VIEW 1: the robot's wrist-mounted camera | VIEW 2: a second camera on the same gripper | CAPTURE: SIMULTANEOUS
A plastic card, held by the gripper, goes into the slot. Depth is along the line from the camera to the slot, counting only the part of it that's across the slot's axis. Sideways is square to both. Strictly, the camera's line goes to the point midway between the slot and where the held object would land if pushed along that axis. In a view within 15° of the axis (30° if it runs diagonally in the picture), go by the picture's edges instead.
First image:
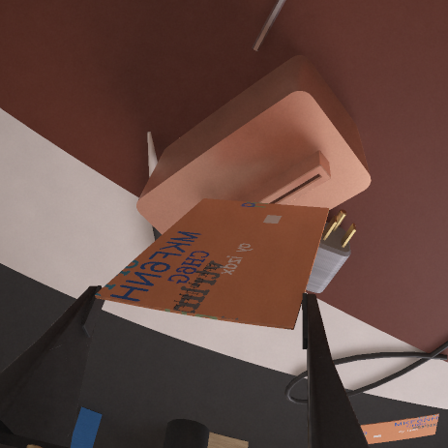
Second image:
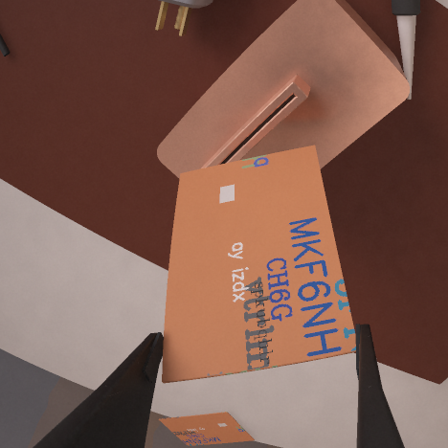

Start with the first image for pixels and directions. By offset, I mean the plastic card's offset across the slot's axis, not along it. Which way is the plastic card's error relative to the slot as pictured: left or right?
Left

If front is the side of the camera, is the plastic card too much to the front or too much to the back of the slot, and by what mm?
Too much to the front, 5.2 mm.

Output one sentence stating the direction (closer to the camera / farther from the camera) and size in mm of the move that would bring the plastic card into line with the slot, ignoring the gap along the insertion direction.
Move it 5.2 mm farther from the camera.

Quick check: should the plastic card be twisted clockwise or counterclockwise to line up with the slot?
counterclockwise

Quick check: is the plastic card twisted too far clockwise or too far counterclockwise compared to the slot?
clockwise

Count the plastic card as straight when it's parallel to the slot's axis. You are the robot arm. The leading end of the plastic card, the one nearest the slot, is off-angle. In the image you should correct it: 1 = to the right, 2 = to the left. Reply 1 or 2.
2

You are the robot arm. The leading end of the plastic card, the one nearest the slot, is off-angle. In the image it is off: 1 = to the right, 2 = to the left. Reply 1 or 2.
1

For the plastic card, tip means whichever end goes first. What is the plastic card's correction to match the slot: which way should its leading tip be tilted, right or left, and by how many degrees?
Left, 11.1 degrees

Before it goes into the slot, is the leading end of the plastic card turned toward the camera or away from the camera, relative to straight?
away

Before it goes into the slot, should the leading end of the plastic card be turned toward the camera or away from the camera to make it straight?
toward
